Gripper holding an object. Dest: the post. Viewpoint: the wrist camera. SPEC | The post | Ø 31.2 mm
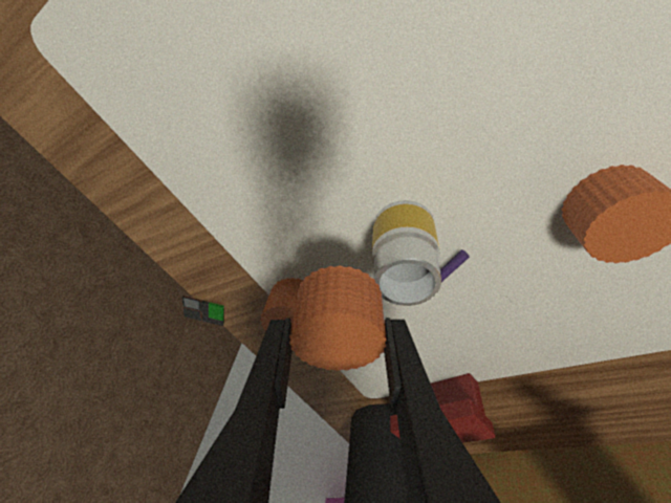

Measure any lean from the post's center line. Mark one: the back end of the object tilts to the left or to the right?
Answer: right
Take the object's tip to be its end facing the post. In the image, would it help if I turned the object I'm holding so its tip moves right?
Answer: Yes
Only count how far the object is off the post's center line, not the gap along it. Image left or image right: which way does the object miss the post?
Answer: Image left
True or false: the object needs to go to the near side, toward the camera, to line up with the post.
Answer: True
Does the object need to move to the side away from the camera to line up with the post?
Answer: No
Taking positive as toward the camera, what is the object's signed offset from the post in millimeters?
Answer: -3 mm
